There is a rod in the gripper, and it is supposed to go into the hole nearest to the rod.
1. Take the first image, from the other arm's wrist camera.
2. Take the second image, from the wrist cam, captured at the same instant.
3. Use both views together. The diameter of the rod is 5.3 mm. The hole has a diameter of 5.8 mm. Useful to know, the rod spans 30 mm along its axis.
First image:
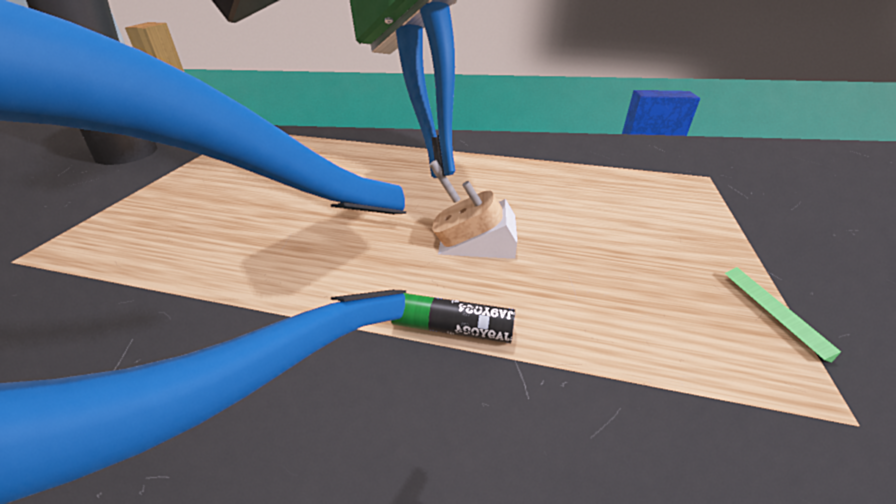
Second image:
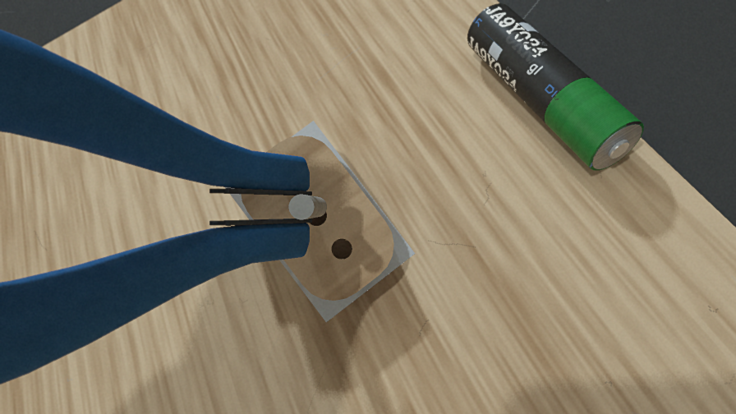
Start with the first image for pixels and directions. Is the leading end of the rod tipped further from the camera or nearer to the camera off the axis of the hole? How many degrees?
6° nearer
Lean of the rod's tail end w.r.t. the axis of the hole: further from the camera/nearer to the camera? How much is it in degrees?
6° further
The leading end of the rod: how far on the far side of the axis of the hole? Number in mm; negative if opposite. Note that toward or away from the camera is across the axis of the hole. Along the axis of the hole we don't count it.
-1.7
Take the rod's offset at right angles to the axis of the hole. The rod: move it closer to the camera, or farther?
Farther
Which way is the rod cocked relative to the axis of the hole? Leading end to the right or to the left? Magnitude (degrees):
0°
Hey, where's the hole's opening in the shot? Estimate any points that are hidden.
(462,210)
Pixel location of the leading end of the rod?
(456,200)
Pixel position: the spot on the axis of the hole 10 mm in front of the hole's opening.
(455,199)
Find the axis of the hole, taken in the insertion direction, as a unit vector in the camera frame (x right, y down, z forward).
[0.51, 0.71, 0.48]
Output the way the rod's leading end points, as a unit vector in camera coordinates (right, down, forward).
[0.53, 0.75, 0.39]
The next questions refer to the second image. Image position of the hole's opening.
(316,215)
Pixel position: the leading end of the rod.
(316,207)
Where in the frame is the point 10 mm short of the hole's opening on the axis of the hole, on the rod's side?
(314,213)
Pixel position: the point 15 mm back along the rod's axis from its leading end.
(310,207)
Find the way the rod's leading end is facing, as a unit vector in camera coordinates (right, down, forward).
[0.02, 0.00, 1.00]
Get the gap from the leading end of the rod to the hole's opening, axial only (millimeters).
9.5
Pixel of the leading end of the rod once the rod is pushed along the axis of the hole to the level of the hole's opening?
(318,209)
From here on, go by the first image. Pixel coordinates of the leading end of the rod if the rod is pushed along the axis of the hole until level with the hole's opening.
(463,211)
